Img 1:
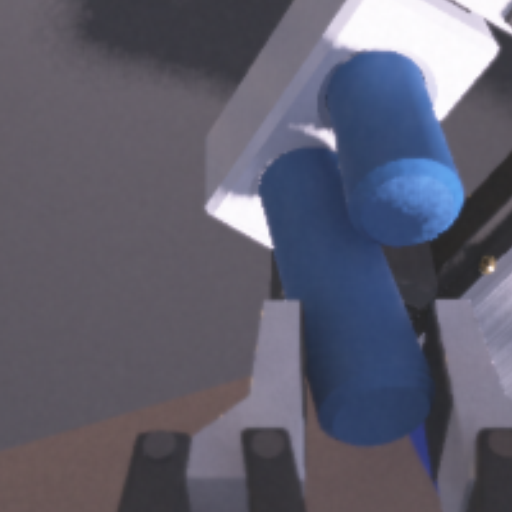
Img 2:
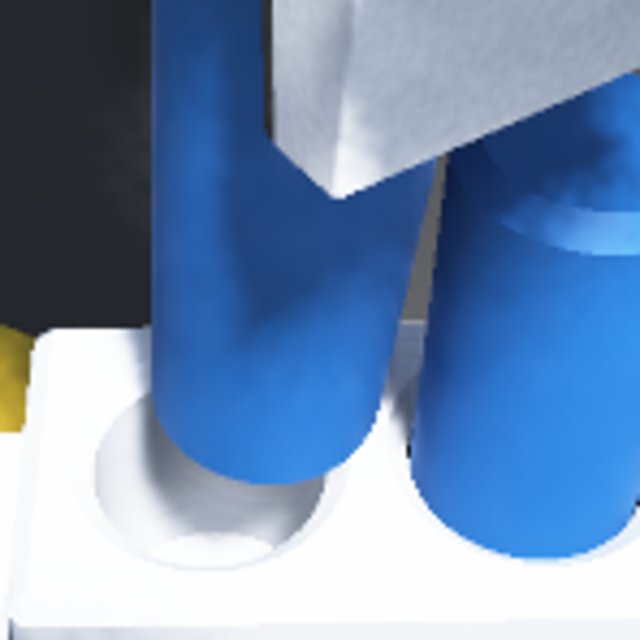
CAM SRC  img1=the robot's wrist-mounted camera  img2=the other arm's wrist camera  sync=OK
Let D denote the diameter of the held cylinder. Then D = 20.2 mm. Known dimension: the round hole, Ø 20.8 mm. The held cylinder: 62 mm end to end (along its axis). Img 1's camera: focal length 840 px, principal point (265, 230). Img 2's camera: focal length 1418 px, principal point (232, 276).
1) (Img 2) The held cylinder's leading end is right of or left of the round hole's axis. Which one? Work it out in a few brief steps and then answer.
Tip at (264, 397), round hole at (209, 452)
Gap along the axis ≈ 2.8 mm
Pushed straight in, it lands at (264, 416)
Its miss has a component of 55.9 px right
Scale that way ≈ 11.26 px/mm
Offset = 55.9 / 11.26 = 5.0 mm
Final answer: Right
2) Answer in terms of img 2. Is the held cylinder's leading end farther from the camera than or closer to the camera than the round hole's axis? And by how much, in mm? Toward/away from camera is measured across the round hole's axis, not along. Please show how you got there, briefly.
Img 2: tip at (264, 397), round hole at (209, 452)
Img 1: tip at (302, 179), round hole at (304, 193)
Let g be the gap along the axis, d the offset away from img 2's camera, and s the offset to the right in img 2
s ≈ 5.0 mm
In img 2 it looks 4.7 mm out along the axis: 0.62 g + 0.79 d - 0.03 s = 4.7
In img 1 it looks -3.1 mm out along the axis: 0.64 g - 0.48 d - 0.6 s = -3.1
Solving: g = 2.8 mm, d = 3.9 mm
Final answer: 3.9 mm farther
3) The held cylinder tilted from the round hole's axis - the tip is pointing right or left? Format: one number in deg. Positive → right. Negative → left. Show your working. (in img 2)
Tip at (264, 397)
20 mm back along its center line: (281, 252)
If it were straight, that would be at (266, 232)
The difference has a component of 14.5 px right
At about 12.83 px/mm, that's 14.5 / 12.83 = 1.1 mm
Its rear end leans asin(1.1 / 20) = 3° that way, so its tip points left
Final answer: -3
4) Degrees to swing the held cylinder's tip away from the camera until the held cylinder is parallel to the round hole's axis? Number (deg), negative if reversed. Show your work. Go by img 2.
If it were straight, the held cylinder would be seen about 40° from end-on
It's seen about 34° from end-on
Its rear end leans 40 - 34 = 6° closer to the camera, so its tip points farther from the camera
Final answer: -6
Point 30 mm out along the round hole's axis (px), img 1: (317, 290)
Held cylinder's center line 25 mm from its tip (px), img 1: (329, 258)
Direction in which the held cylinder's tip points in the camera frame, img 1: [-0.17, -0.66, 0.73]
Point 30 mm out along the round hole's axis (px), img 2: (200, 197)
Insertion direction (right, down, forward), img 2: [0.01, 0.71, 0.71]
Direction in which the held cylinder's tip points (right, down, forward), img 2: [-0.05, 0.63, 0.78]
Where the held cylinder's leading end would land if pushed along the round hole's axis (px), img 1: (301, 171)
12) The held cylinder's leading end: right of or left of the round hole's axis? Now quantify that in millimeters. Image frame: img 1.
0.0 mm
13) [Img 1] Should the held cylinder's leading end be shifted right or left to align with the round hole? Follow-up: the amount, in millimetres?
0.0 mm
